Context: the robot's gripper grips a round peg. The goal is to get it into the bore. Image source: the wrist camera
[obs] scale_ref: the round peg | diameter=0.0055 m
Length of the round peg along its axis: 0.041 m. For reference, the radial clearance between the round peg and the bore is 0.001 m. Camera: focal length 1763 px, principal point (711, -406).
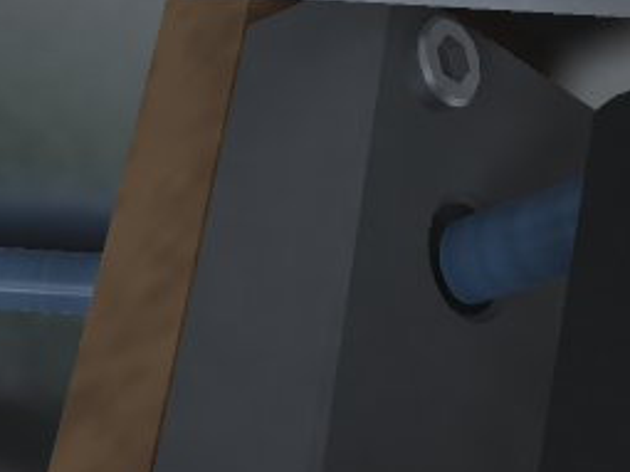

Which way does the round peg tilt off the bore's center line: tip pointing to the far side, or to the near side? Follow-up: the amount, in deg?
near side, 0.1°
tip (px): (466, 261)
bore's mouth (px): (471, 255)
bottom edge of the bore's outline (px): (486, 311)
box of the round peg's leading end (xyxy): [439, 219, 493, 304]
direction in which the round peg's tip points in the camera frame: [-0.82, 0.40, 0.40]
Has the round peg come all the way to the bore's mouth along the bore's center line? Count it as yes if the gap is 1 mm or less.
yes
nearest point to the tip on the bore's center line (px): (473, 255)
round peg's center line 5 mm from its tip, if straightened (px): (524, 242)
